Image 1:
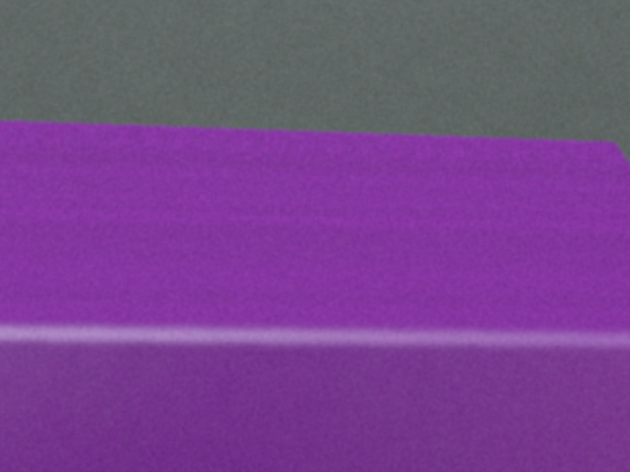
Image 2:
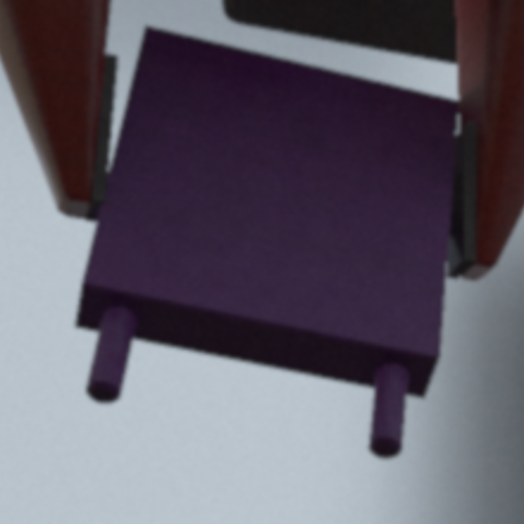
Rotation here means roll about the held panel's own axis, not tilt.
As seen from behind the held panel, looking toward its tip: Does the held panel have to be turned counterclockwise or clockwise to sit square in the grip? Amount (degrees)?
4 degrees counterclockwise
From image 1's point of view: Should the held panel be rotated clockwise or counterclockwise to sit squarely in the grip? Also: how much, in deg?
4 degrees counterclockwise
